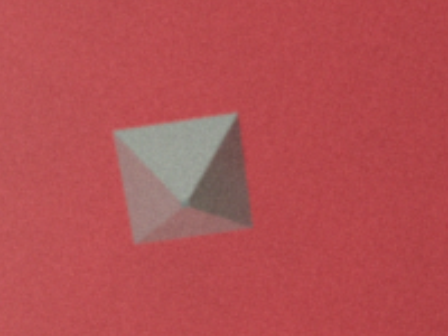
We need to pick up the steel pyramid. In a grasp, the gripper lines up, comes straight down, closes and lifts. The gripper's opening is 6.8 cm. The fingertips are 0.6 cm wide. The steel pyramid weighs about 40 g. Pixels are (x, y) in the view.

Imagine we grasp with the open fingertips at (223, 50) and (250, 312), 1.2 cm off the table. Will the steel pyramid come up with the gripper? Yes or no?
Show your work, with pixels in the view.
Way in: clear.
Between the pads: nothing. They close 0.5 cm short of it.
Answer: No
